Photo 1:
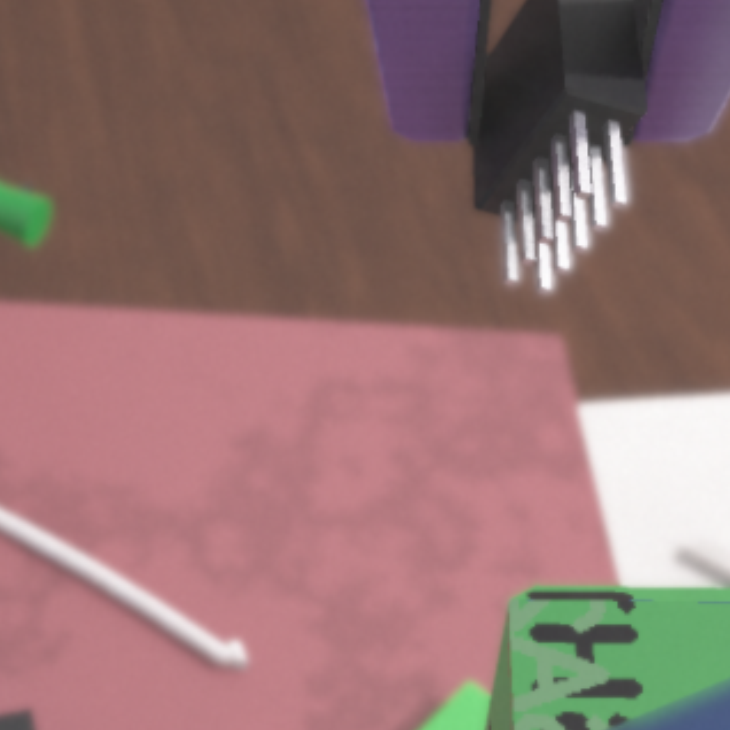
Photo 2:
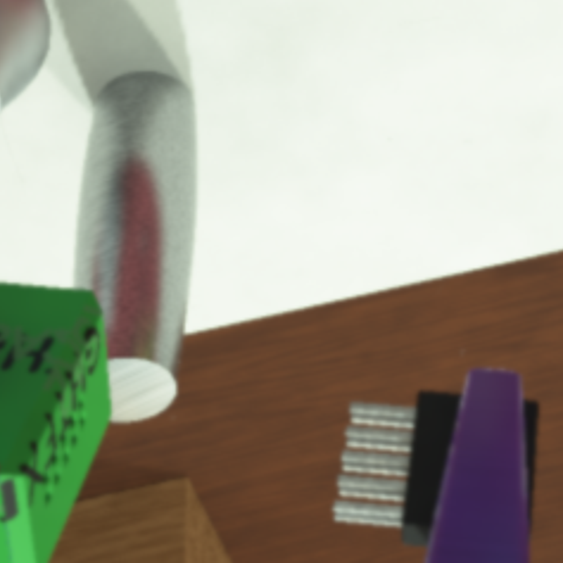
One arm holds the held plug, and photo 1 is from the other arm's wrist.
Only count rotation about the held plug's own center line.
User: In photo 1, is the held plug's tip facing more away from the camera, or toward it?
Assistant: toward

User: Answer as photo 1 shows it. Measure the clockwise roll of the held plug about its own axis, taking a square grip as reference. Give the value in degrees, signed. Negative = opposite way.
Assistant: 22.0
